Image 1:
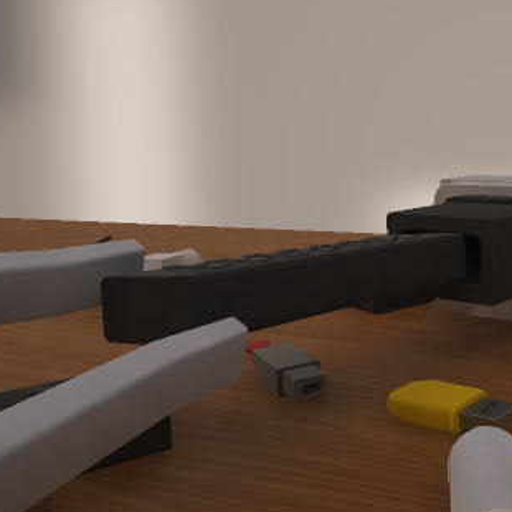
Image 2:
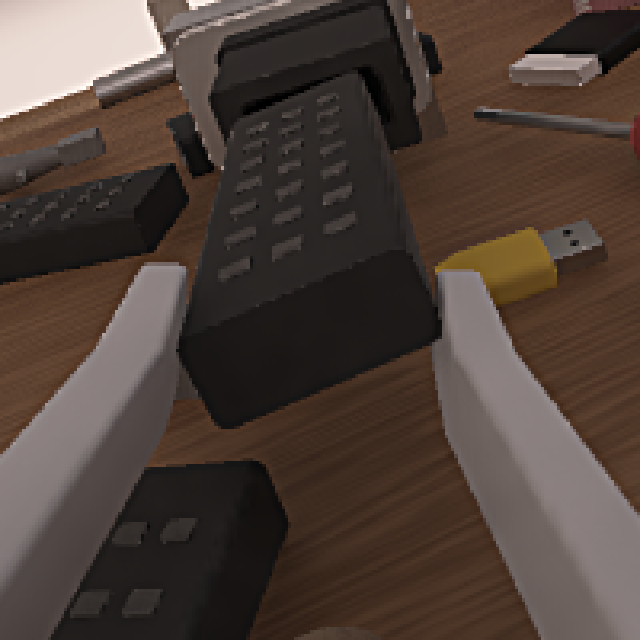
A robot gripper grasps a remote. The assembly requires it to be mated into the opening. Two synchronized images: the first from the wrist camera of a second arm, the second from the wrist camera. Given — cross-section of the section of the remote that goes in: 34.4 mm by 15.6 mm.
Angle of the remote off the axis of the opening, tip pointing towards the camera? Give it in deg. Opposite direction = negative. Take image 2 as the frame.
-3

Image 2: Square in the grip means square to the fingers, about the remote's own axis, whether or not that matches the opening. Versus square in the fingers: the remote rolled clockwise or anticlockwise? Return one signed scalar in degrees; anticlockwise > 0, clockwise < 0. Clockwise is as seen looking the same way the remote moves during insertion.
+26

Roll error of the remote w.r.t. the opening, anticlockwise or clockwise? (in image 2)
anticlockwise

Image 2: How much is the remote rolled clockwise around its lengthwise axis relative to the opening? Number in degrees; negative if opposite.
-5

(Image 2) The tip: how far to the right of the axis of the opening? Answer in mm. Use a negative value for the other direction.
-2.7
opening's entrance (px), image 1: x=438, y=257
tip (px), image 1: x=425, y=256
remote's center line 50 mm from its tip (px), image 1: x=318, y=277
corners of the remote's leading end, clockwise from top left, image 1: x=386, y=235, x=464, y=232, x=467, y=278, x=389, y=278
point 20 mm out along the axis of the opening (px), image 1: x=399, y=267
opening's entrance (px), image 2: x=317, y=118
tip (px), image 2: x=306, y=123
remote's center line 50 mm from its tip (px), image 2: x=308, y=197
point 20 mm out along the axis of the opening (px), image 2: x=317, y=147
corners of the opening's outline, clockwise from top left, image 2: x=239, y=110, x=374, y=67, x=393, y=126, x=261, y=168
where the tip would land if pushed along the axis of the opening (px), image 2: x=306, y=118
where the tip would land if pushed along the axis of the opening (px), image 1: x=432, y=254
